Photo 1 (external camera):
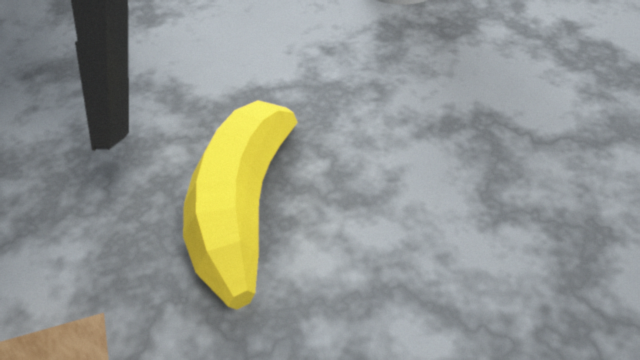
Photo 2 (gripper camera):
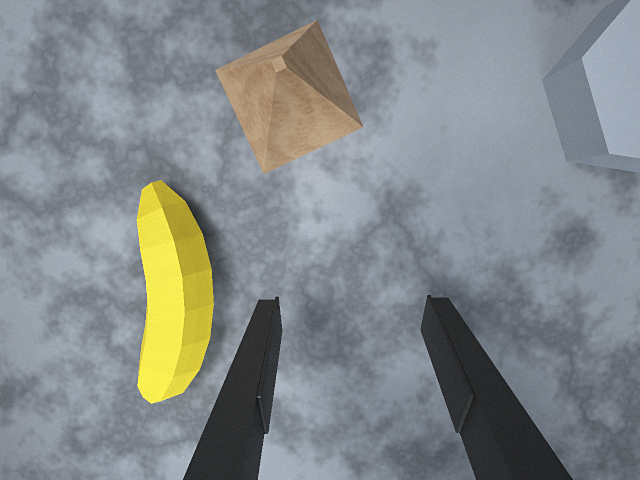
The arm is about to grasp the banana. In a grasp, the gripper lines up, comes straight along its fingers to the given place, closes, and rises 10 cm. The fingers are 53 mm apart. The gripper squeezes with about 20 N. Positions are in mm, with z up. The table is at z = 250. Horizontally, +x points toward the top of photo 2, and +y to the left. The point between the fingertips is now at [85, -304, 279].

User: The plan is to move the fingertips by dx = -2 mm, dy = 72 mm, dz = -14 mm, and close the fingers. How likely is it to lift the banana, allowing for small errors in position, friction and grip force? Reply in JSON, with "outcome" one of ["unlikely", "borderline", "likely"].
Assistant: {"outcome": "borderline"}
